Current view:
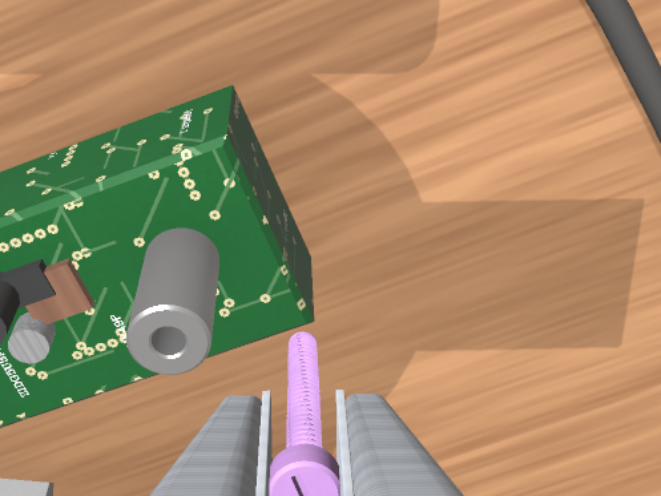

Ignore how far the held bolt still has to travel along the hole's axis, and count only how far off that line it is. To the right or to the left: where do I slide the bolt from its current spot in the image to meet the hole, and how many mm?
To the left, 14.1 mm

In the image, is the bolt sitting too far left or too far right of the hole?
Right

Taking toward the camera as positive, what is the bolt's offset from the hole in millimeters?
6.9 mm

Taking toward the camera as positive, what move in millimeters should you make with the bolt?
-6.9 mm

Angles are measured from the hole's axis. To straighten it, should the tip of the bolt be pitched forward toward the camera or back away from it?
The tip should be pitched forward toward the camera.

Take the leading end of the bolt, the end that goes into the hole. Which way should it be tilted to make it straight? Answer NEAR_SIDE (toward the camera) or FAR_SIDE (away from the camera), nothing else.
NEAR_SIDE

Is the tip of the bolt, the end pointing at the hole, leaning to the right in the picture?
Yes
